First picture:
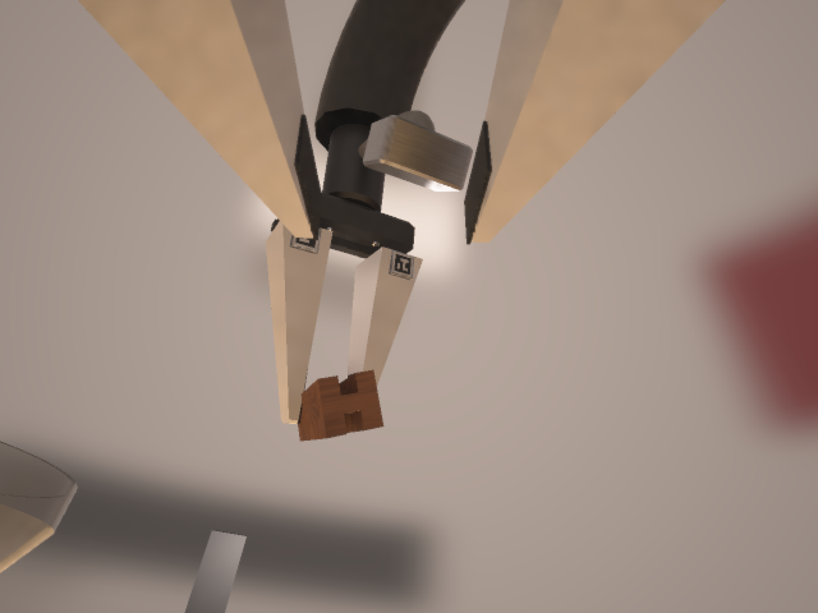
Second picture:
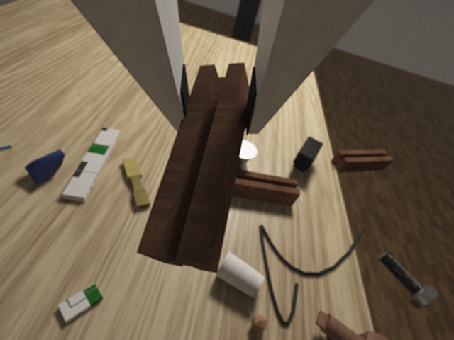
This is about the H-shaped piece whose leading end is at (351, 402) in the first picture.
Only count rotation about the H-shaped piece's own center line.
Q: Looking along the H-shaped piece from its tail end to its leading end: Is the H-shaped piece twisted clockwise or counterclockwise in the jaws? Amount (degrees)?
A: 16 deg clockwise
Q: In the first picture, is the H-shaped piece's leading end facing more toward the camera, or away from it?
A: Toward
